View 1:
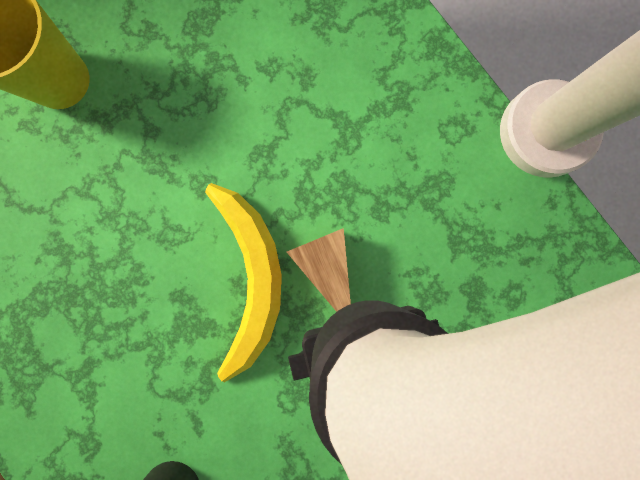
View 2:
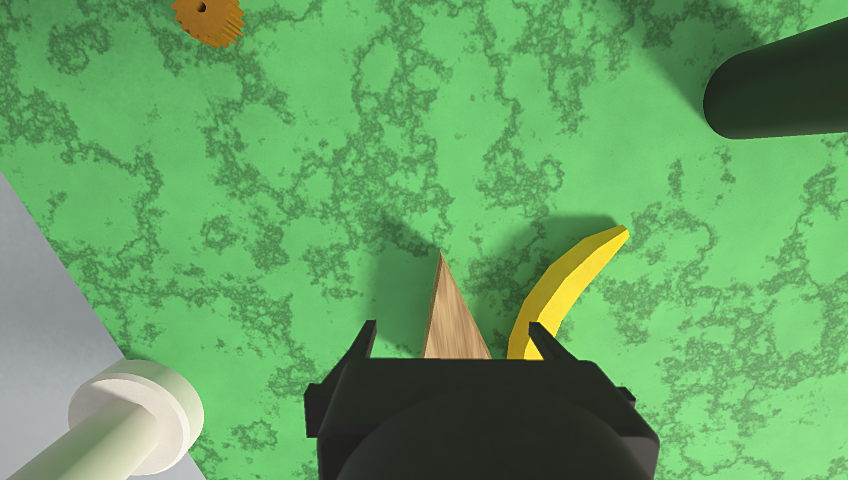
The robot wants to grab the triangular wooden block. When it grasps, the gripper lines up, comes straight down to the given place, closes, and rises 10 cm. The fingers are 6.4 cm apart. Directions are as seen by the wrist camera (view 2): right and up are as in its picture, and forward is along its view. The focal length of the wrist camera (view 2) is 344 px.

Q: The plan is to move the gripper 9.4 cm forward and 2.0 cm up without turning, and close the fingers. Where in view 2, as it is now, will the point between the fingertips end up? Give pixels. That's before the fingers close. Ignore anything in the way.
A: (441, 264)

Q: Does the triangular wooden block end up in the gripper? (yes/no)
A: yes

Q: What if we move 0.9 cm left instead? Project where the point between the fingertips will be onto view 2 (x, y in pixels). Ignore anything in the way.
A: (431, 325)

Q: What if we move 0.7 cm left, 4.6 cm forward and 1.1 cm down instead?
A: (433, 326)

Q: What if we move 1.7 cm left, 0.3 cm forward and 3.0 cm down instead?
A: (412, 393)

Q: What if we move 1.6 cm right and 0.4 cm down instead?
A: (489, 337)

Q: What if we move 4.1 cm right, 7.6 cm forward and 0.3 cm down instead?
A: (506, 301)

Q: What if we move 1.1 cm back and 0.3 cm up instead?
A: (455, 326)

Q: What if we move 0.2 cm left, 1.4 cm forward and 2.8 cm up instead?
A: (446, 259)

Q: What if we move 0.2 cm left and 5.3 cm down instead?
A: (447, 451)
